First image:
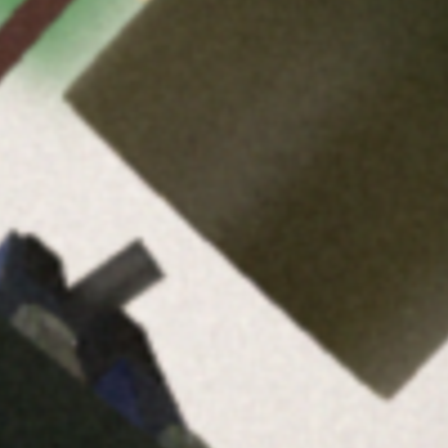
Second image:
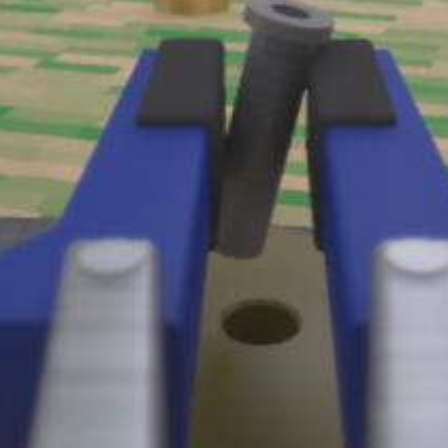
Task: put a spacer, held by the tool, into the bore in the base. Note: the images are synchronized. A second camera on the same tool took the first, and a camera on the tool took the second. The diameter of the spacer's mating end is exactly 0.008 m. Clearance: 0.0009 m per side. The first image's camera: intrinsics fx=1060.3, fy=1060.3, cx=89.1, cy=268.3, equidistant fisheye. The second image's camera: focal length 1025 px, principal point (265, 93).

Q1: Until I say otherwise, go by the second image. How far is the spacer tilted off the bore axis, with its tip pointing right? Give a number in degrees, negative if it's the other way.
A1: -12

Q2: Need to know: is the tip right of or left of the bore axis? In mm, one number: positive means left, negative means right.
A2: 3.7

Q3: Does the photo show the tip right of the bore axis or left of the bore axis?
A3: Left

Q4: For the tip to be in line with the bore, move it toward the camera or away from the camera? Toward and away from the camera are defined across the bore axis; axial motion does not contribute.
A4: Toward
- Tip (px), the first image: (153, 256)
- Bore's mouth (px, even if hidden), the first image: (179, 202)
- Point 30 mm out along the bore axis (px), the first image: (51, 339)
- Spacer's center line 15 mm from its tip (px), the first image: (77, 310)
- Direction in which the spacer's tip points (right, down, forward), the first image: [0.81, -0.58, -0.08]
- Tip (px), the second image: (233, 242)
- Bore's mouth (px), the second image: (260, 321)
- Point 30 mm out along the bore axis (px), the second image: (264, 102)
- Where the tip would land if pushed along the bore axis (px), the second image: (232, 306)
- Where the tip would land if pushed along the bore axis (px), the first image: (193, 213)
